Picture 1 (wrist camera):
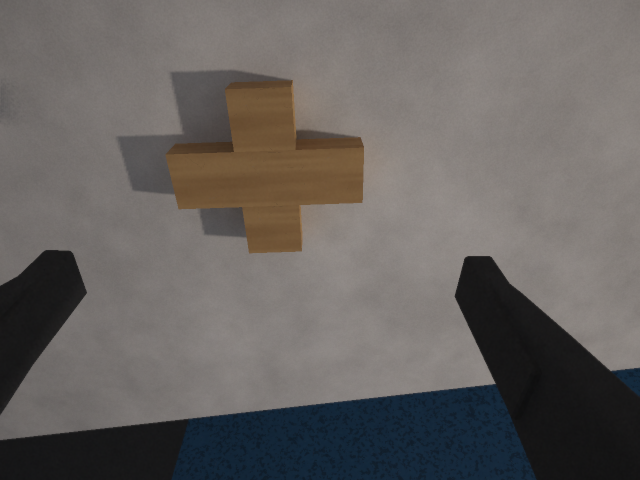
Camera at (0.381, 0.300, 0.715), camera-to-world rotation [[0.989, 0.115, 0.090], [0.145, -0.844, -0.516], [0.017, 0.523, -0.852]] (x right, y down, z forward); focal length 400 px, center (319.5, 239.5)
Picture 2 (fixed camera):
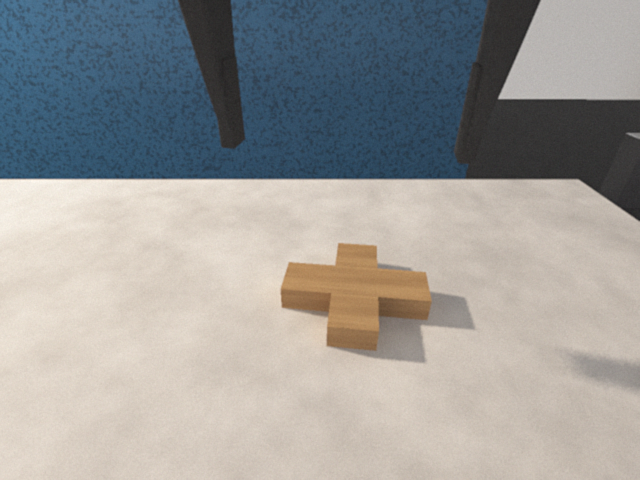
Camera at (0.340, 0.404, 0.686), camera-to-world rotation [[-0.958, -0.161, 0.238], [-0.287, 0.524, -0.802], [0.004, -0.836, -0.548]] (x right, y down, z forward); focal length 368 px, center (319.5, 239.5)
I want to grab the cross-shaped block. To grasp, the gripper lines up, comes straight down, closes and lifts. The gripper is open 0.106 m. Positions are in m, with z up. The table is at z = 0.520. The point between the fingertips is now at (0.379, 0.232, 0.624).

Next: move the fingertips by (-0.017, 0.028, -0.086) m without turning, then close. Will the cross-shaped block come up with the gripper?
No.

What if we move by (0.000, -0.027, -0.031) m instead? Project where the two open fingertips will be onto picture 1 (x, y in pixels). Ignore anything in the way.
(133, 282) and (410, 285)

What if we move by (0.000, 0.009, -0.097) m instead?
(178, 136) and (401, 140)
